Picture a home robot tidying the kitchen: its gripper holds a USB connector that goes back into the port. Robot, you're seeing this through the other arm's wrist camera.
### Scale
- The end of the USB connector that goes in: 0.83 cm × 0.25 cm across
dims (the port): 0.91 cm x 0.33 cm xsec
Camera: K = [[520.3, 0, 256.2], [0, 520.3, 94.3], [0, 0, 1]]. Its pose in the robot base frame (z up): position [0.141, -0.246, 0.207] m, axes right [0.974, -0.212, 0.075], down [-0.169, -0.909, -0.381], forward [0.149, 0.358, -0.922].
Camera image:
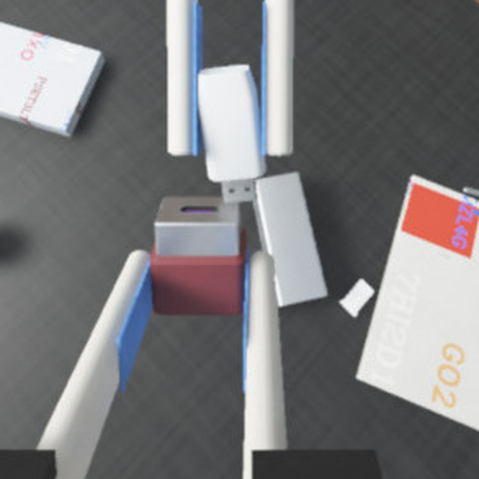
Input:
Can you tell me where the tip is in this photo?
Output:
x=241, y=199
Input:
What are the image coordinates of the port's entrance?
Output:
x=199, y=209
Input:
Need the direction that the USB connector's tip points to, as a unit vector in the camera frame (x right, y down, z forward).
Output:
[0.11, 0.95, 0.28]
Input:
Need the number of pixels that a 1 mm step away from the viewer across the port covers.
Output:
2.1
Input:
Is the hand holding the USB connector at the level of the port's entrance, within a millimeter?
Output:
Yes
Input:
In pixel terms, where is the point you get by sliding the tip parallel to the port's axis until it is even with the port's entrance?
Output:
x=241, y=202
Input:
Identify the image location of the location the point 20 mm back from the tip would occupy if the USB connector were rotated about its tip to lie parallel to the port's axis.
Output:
x=240, y=121
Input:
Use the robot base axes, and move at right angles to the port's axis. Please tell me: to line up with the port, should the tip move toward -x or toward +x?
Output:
-x
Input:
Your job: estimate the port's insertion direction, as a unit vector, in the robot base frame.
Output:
[-0.12, -0.78, -0.62]
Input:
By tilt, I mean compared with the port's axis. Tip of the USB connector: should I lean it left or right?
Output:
Left.
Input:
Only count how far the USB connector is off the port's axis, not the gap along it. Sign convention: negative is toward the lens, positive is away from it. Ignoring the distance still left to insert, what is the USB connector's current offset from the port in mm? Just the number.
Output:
3
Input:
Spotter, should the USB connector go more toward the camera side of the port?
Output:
Yes
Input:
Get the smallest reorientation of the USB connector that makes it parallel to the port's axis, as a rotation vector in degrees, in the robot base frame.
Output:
[1, 4, -5]
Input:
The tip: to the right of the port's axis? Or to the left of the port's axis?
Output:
Right
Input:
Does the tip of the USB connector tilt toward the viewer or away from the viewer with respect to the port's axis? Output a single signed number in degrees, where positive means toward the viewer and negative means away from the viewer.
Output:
0
